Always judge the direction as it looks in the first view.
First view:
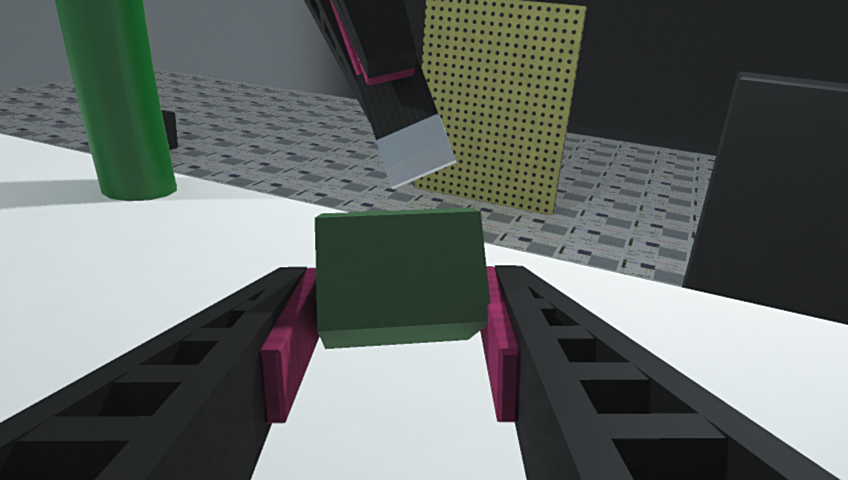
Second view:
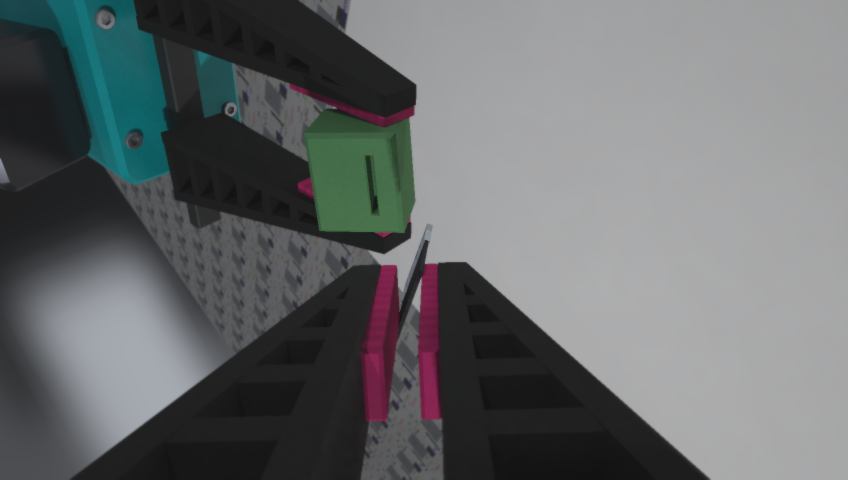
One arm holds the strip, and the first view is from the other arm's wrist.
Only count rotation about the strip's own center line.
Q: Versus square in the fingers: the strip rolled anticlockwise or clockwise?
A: anticlockwise
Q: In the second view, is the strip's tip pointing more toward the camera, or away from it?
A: away
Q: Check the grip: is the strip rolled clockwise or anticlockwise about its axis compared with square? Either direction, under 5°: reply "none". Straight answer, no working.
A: anticlockwise
